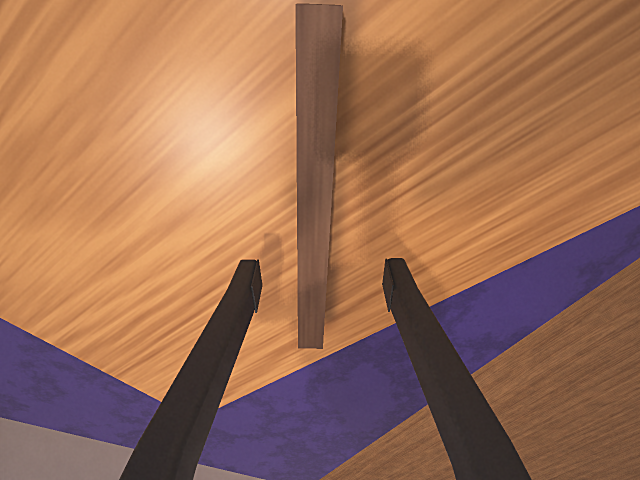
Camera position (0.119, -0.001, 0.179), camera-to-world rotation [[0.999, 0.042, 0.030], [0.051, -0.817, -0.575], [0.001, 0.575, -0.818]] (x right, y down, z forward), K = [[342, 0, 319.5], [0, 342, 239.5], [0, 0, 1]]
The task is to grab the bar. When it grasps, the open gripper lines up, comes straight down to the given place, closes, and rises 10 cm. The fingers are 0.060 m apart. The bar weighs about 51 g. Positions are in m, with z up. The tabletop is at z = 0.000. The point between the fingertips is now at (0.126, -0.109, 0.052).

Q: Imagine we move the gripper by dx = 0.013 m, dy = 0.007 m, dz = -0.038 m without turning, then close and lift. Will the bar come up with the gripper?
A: Yes

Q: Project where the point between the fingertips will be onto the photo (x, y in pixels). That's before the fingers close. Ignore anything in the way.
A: (345, 220)
